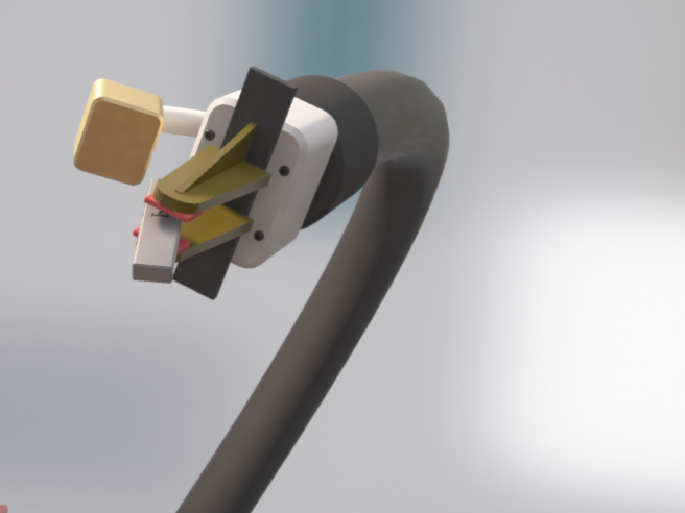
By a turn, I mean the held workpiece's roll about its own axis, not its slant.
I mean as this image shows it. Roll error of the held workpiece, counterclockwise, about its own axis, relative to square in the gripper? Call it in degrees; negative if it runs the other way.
+16
